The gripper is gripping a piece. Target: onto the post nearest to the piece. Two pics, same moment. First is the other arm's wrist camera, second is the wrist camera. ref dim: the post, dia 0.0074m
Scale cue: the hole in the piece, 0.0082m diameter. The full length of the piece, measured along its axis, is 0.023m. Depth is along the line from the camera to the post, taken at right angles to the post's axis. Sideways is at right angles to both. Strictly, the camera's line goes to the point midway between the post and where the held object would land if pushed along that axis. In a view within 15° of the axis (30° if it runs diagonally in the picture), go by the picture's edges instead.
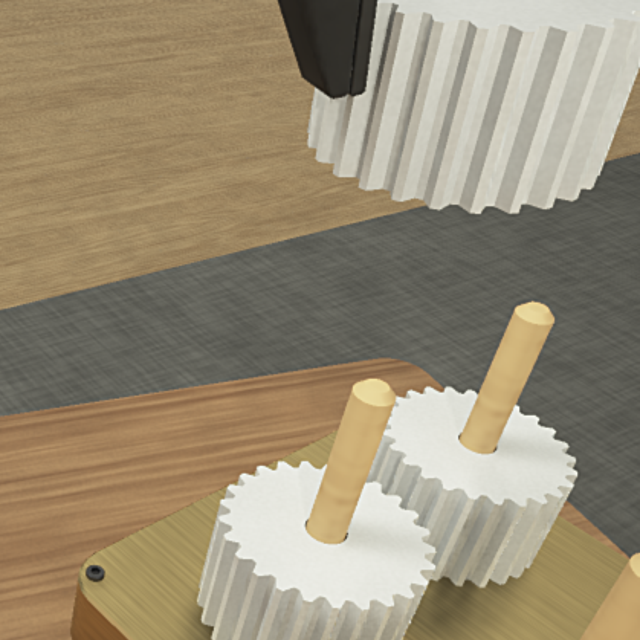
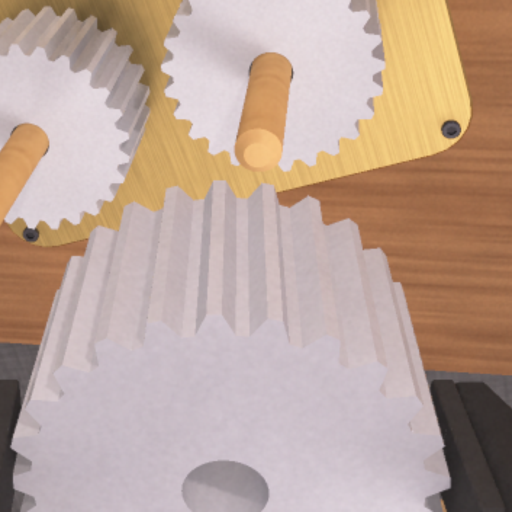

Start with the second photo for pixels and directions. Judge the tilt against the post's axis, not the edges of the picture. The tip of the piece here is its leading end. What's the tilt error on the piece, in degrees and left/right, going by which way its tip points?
5° left
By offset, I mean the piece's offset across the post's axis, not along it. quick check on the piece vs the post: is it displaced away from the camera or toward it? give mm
away from the camera, 2.8 mm
